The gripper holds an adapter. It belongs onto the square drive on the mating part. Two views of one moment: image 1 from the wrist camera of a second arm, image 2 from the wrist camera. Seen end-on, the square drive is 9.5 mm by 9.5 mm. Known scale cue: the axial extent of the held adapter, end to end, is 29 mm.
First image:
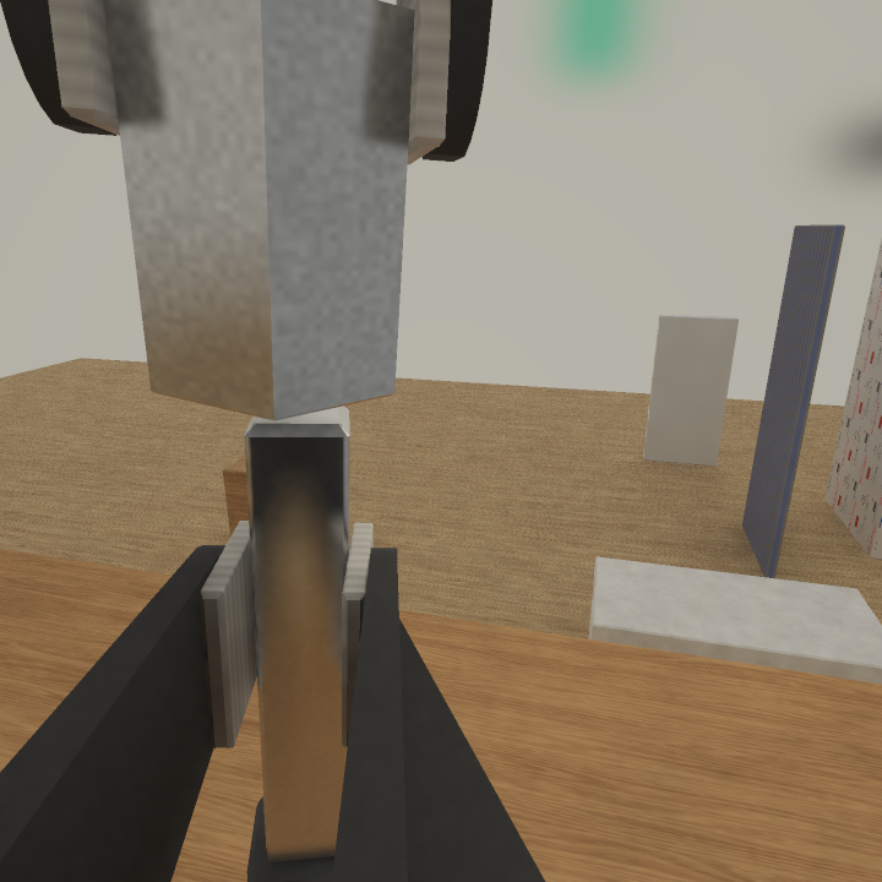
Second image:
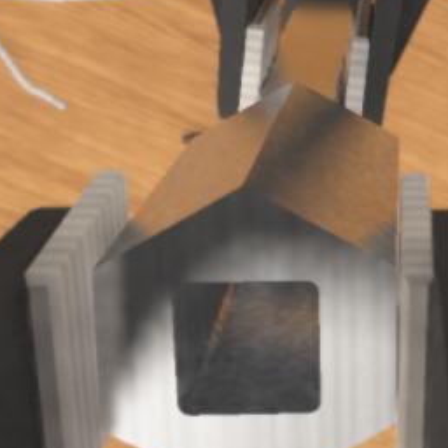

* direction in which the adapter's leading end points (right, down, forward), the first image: [-0.09, 0.90, 0.42]
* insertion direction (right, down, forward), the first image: [-0.05, 0.94, 0.33]
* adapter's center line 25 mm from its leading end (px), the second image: [257, 318]
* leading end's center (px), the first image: [280, 372]
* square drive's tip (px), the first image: [300, 411]
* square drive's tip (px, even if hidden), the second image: [285, 176]
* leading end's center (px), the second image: [298, 192]

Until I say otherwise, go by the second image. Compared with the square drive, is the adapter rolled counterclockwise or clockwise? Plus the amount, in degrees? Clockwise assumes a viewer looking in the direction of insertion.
counterclockwise, 3°

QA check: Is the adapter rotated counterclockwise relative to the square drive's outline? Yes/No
Yes

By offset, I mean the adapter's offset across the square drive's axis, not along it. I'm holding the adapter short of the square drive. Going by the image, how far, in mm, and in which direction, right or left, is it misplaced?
2 mm, right

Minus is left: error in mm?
2 mm
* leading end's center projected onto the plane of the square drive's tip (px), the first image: [281, 412]

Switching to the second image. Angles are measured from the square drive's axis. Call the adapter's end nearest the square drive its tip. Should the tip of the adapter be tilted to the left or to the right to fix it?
The tip should be tilted to the left.
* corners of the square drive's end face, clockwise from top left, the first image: [263, 400], [341, 401], [341, 424], [252, 424]

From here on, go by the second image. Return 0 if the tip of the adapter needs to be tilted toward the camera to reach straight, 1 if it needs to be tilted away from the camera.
0

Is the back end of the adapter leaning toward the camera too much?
Yes
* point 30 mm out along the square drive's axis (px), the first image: [292, 60]
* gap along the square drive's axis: 4 mm
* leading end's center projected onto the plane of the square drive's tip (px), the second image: [302, 175]

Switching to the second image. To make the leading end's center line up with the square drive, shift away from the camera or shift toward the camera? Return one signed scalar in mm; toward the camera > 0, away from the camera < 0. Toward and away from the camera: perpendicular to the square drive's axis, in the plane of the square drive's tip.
-1
